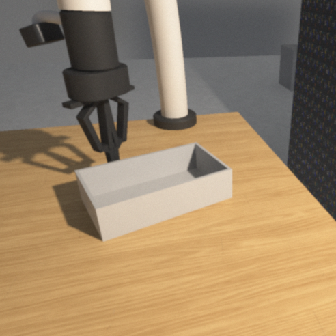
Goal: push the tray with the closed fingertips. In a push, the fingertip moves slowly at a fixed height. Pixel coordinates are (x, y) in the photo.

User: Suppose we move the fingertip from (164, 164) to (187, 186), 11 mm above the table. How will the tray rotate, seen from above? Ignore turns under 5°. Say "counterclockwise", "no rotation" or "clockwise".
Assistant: clockwise
